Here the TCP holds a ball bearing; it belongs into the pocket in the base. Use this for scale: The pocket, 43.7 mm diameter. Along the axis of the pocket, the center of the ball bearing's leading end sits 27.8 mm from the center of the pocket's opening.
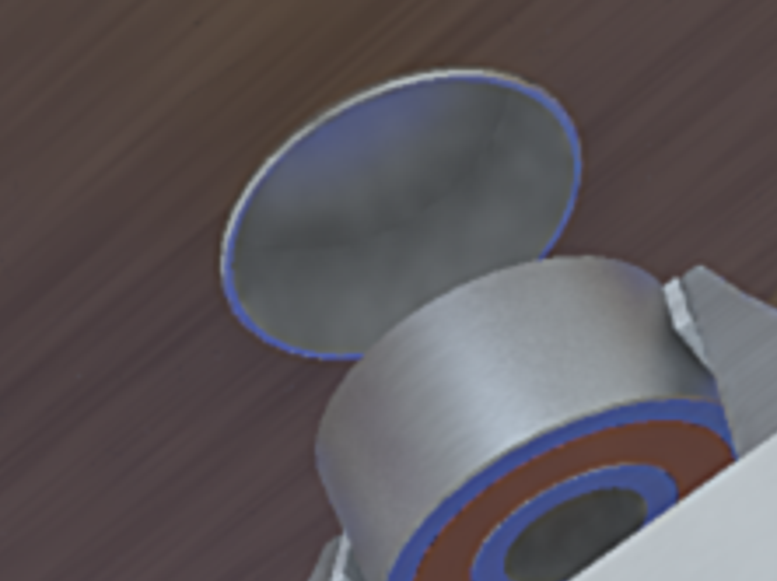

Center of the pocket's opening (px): x=407, y=227
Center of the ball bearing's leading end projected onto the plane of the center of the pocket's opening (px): x=406, y=226
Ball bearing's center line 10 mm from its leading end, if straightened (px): x=539, y=468
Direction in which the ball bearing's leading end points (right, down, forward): [-0.38, -0.72, 0.58]
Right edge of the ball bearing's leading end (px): x=673, y=305
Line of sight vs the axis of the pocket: 50°
